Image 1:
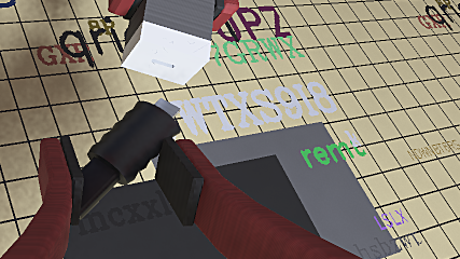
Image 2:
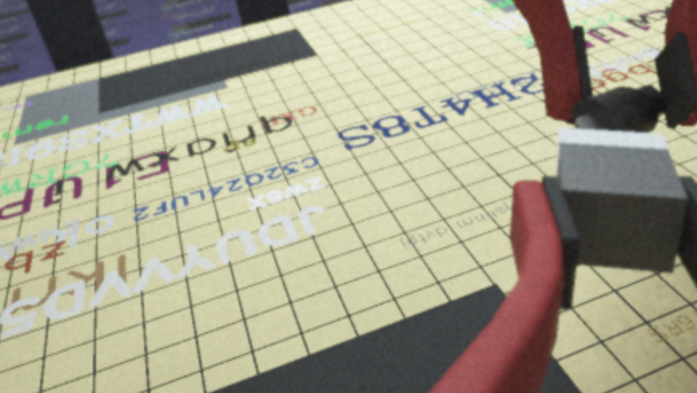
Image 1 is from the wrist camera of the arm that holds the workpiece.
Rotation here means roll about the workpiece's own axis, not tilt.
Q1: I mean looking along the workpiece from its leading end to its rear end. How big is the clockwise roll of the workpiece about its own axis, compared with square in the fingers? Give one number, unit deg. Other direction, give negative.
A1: +25
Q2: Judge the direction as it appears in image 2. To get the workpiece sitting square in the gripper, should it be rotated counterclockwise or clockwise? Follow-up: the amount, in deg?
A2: Counterclockwise, 25°
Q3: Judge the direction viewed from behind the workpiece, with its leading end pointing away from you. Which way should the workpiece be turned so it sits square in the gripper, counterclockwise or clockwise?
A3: Clockwise
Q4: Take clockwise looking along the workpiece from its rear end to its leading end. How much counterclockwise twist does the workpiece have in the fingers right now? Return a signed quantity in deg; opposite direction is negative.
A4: +25
